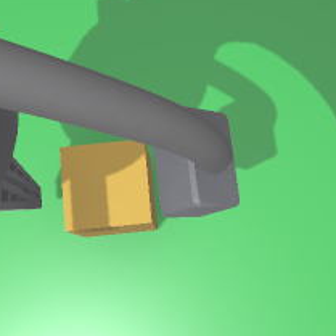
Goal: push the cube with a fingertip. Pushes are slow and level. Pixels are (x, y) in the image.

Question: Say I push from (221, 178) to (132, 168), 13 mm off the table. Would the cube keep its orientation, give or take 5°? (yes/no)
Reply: no
